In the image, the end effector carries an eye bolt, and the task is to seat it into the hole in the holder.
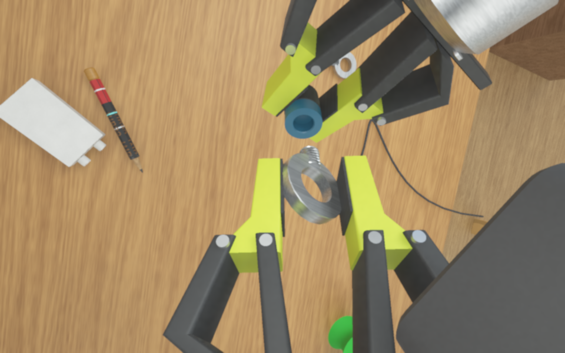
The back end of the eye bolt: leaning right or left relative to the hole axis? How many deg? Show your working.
Tip at (309, 152)
30 mm back along its center line: (313, 202)
If it were straight, that would be at (313, 200)
The difference has a component of 0.4 px left
At about 2.39 px/mm, that's 0.4 / 2.39 = 0.2 mm
Its back end leans asin(0.2 / 30) = 0° that way
Final answer: 0°

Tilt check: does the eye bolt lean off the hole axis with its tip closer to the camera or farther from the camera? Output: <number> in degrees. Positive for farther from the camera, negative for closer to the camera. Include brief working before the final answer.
If it were straight, the eye bolt would be seen about 43° from end-on
It's seen about 45° from end-on
Its back end leans 45 - 43 = 2° farther from the camera, so its tip points closer to the camera
Final answer: -2

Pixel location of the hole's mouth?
(303, 124)

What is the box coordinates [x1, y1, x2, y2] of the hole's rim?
[293, 115, 313, 132]

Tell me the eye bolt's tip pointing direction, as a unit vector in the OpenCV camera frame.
[-0.01, -0.76, 0.65]

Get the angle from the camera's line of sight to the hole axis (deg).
37°

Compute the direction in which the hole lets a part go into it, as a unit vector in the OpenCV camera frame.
[-0.01, -0.73, 0.68]

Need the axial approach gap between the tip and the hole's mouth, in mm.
22.1 mm

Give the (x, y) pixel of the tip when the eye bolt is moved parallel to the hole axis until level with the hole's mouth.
(306, 124)

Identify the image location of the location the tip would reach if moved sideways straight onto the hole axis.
(306, 151)

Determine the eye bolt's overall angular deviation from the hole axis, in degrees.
3°
